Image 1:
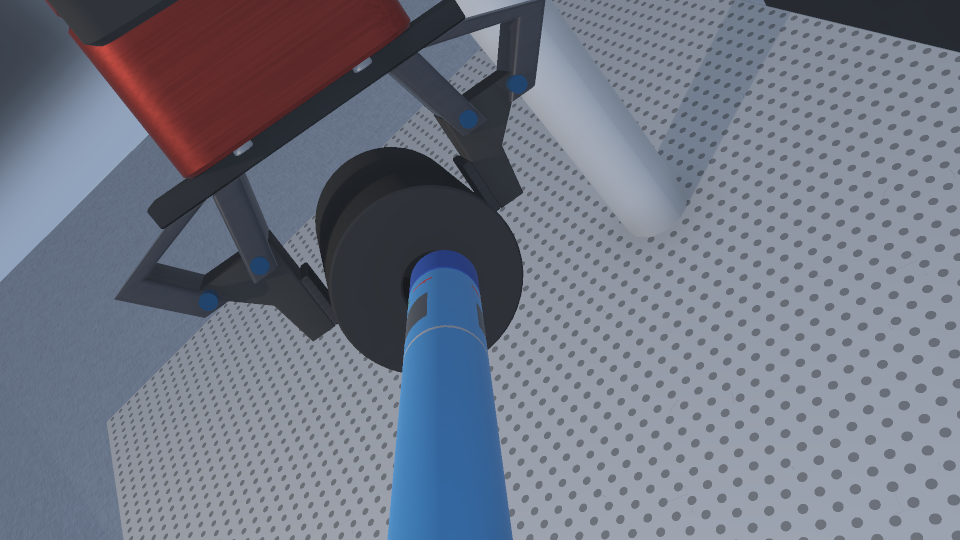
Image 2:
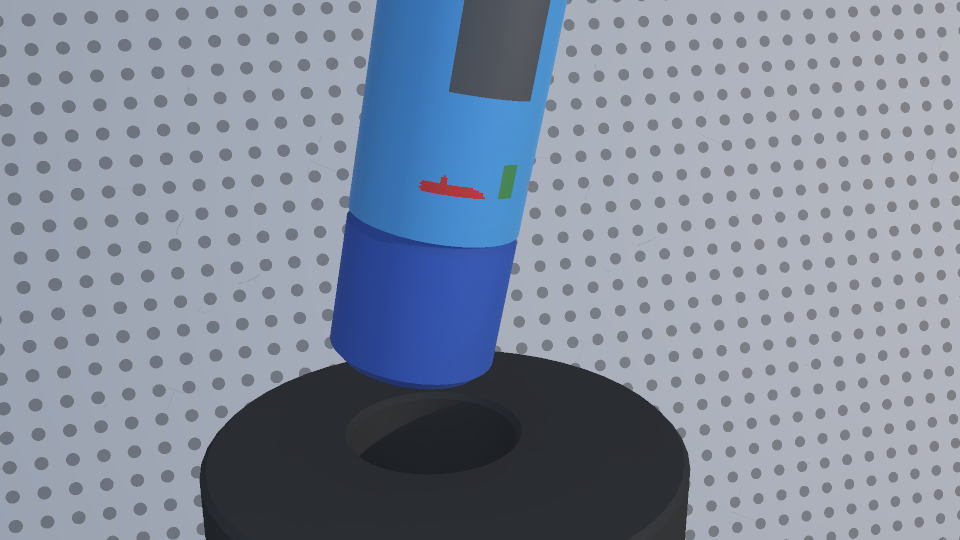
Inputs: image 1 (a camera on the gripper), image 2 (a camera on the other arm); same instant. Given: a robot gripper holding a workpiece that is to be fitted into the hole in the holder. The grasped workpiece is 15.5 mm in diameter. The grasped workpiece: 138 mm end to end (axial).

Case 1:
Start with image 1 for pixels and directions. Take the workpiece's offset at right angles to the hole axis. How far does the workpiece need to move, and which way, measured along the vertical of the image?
4 mm toward the bottom
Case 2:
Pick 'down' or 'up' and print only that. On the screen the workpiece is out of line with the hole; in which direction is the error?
up
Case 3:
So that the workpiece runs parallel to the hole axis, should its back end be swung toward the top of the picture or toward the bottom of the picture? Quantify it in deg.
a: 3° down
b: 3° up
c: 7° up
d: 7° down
b
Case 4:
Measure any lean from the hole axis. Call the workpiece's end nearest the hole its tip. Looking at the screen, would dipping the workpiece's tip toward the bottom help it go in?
Yes
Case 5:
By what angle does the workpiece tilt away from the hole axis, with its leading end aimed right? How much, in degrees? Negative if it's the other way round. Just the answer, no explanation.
10
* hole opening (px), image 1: (437, 285)
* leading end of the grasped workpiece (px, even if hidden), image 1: (444, 281)
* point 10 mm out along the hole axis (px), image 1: (445, 297)
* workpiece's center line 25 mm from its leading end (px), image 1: (445, 322)
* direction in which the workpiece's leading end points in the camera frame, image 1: [-0.04, -0.31, 0.95]
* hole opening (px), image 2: (433, 429)
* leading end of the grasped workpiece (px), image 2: (410, 354)
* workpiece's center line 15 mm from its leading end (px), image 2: (436, 203)
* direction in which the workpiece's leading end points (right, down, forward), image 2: [-0.18, 0.93, 0.32]
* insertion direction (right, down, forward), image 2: [0.00, 0.96, 0.28]
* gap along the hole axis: 10 mm
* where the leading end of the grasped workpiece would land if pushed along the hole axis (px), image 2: (412, 445)
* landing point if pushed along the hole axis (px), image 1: (436, 270)
